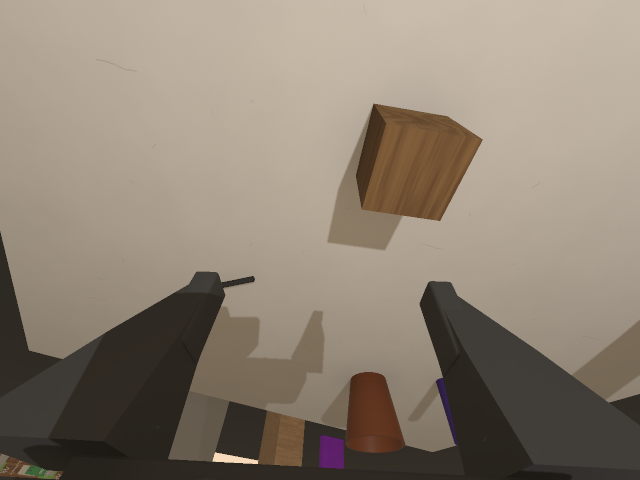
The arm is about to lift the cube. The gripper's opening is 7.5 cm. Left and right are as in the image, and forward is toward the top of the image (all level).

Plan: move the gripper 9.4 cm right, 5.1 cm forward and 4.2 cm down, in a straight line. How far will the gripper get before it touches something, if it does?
All the way
